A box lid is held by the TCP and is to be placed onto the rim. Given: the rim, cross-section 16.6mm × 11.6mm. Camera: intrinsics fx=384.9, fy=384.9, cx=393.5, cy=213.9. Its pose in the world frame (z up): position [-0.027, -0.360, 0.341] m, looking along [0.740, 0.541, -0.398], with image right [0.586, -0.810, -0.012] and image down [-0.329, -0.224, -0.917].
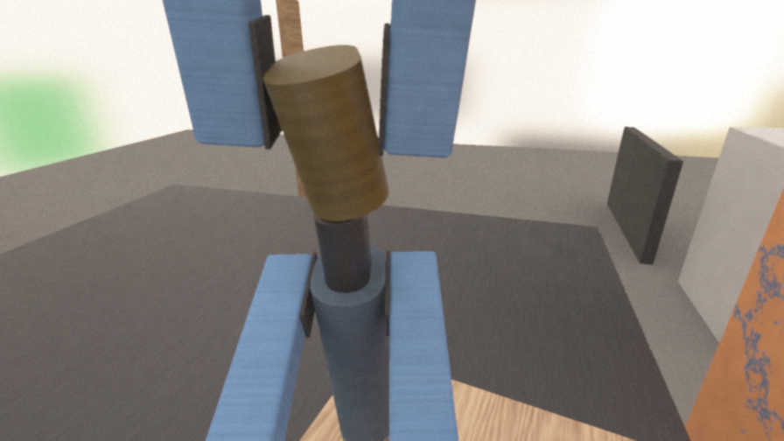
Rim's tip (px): (340, 204)
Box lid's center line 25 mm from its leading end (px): (315, 71)
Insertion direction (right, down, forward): [0.03, 0.82, 0.57]
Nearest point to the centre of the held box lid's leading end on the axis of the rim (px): (337, 178)
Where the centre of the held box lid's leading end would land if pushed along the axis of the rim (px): (351, 217)
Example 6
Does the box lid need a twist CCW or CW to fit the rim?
It needs a 10° twist CW.
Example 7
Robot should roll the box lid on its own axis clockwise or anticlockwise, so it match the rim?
clockwise
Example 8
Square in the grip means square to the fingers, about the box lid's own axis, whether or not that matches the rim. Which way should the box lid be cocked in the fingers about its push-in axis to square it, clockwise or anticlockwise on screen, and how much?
clockwise, 10°
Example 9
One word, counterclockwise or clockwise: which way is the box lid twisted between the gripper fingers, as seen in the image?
counterclockwise
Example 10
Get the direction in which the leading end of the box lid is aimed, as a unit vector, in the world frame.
[0.27, 0.01, -0.96]
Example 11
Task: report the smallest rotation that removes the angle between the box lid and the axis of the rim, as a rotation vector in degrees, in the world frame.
[5, 6, 2]
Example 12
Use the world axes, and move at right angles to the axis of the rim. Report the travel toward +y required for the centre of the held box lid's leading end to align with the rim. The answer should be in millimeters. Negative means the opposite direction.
5.5
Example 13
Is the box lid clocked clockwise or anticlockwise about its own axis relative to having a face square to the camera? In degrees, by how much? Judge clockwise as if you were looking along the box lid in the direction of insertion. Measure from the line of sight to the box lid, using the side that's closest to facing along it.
Clockwise, 4°
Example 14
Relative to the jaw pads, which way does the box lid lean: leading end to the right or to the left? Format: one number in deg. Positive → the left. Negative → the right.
-13
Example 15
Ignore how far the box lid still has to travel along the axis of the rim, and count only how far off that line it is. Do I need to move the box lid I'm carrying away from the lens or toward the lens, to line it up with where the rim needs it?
I need to move it away from the lens.
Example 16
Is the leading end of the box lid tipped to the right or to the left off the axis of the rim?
Right
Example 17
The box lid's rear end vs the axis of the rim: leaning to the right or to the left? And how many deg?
Left, 8°
